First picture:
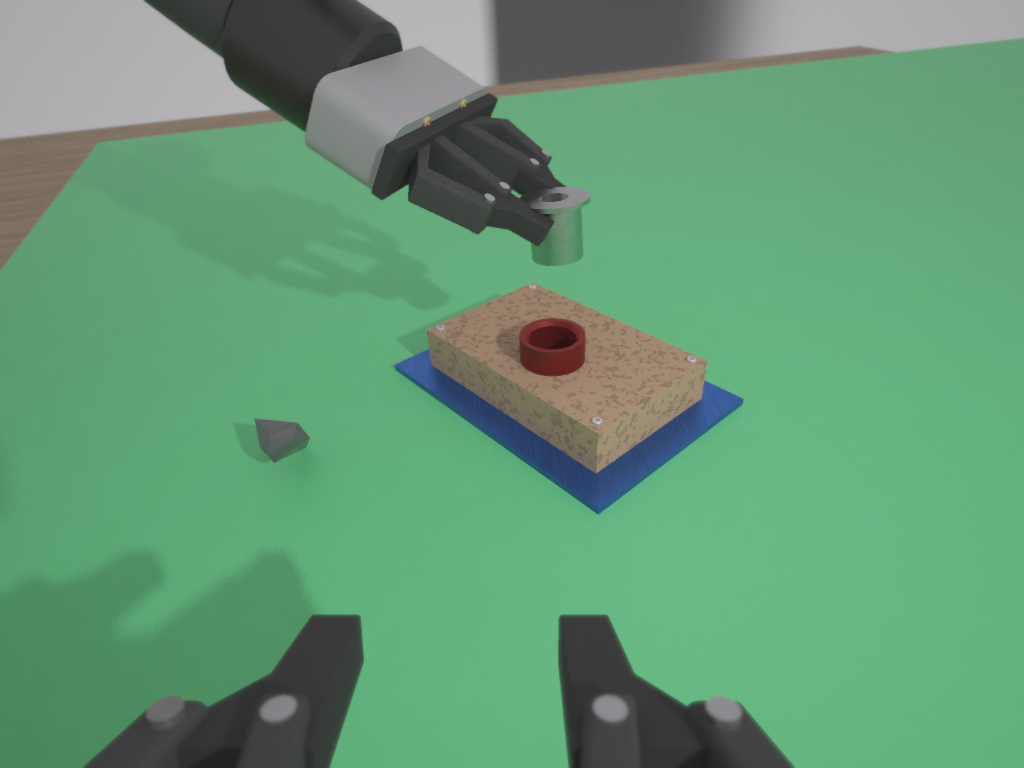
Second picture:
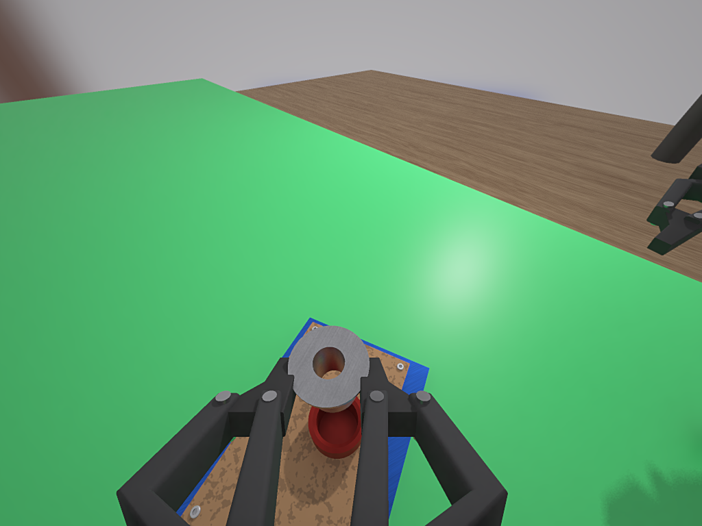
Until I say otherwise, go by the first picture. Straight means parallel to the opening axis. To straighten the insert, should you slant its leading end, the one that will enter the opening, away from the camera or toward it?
away
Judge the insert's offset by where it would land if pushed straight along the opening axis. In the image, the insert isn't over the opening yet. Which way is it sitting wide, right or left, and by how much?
Right, 3 mm
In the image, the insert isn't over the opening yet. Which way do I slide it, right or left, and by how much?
Left, 3 mm
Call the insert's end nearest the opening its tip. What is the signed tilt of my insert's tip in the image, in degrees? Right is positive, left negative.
3.7°
